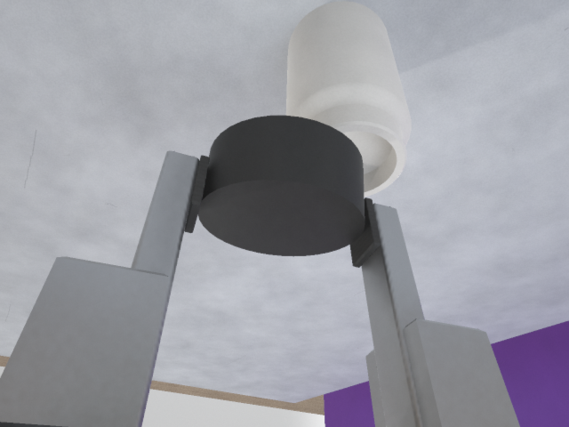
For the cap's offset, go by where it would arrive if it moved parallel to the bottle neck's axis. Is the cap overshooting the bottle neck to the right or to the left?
left
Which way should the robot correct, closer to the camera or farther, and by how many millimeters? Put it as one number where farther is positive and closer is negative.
+21.4 mm
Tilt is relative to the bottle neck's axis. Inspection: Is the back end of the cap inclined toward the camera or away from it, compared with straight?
The back end is inclined 9° away from the camera.
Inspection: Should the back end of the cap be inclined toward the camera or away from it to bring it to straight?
The back end should be inclined 9° toward the camera.
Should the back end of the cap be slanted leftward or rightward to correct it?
It should be slanted rightward.
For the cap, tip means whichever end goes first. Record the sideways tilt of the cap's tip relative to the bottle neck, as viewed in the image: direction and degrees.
Right, 4°
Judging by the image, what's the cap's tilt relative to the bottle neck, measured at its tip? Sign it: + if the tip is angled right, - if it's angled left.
4°
